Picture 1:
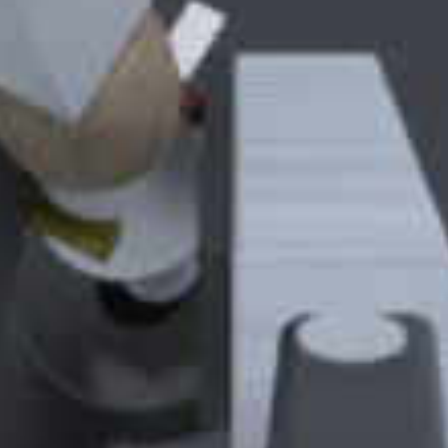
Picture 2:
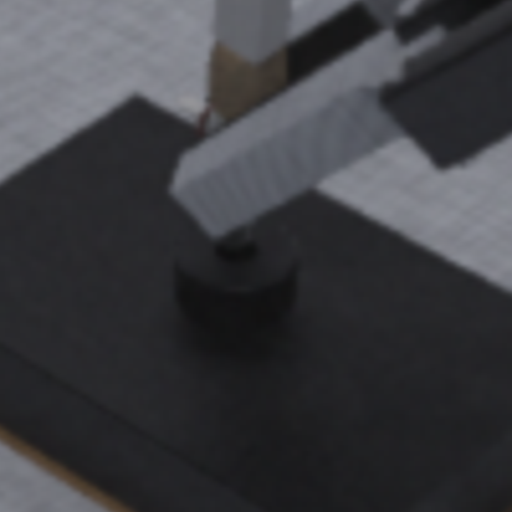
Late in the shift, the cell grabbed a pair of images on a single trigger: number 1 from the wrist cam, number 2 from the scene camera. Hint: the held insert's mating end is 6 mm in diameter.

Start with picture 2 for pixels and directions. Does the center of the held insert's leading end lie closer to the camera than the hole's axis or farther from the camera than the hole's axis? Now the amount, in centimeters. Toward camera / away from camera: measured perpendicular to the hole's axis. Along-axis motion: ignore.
0.2 cm farther
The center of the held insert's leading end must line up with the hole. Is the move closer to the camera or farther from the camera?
closer
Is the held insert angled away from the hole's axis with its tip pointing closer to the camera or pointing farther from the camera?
farther
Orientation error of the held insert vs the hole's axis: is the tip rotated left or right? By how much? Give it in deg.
3.1° left
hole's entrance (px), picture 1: [139, 286]
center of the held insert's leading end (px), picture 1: [159, 263]
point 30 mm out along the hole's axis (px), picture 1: [116, 97]
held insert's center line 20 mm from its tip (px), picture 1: [116, 164]
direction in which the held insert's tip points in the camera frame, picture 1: [0.10, 0.39, 0.91]
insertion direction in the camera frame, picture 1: [0.00, 0.46, 0.89]
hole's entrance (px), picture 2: [236, 249]
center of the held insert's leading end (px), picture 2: [231, 235]
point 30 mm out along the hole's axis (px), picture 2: [240, 90]
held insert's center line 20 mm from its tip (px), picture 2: [240, 139]
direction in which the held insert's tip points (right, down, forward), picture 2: [-0.01, 0.60, 0.80]
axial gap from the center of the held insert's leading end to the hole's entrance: 0.2 cm
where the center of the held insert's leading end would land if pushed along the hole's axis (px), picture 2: [231, 243]
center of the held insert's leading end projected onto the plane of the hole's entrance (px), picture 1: [160, 272]
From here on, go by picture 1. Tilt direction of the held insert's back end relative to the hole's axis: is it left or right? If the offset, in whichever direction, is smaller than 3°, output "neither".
left
